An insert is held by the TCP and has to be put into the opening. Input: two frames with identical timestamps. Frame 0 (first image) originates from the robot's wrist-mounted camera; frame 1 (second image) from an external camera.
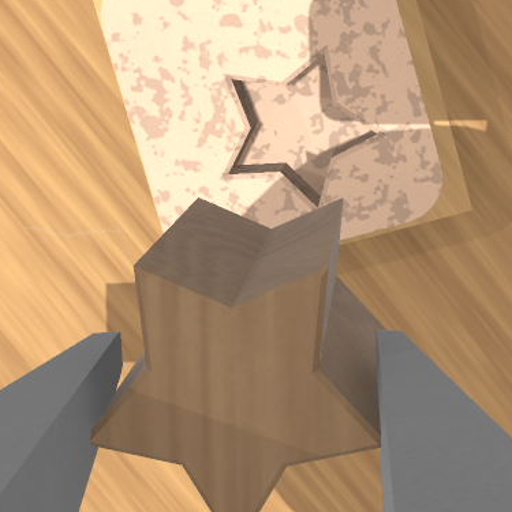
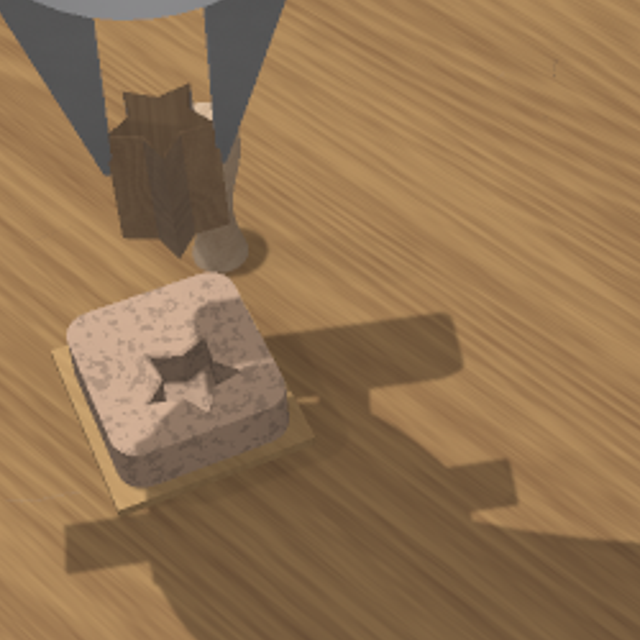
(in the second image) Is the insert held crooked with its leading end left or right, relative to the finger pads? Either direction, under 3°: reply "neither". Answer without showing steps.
neither
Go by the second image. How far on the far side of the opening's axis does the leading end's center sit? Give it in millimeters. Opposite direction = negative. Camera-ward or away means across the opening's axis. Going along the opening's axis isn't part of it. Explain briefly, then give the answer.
Leading end at (175, 220), opening at (190, 374)
Gap along the axis ≈ 83.4 mm
Pushed straight in, it lands at (203, 402)
Its miss has a component of 30.5 px toward the camera
Scale that way ≈ 2.43 px/mm
Offset = 30.5 / 2.43 = 12.6 mm
Final answer: -12.6
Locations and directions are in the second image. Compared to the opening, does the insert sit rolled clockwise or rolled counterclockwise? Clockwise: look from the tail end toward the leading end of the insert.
clockwise
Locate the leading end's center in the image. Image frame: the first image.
(272, 293)
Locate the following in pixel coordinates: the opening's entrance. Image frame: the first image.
(295, 130)
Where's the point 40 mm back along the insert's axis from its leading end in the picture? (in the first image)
(233, 394)
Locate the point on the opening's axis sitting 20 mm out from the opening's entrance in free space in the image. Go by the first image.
(287, 142)
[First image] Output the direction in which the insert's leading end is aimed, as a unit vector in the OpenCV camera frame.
[0.04, -0.13, 0.99]
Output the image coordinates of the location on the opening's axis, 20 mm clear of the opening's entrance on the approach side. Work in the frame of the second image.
(183, 333)
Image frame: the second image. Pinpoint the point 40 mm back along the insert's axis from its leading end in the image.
(159, 119)
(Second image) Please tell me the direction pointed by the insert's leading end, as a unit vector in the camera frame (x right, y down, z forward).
[0.03, 0.72, 0.69]
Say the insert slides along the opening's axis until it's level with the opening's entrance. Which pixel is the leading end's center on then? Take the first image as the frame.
(312, 191)
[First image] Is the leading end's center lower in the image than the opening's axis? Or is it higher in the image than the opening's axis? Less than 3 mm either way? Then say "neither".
lower
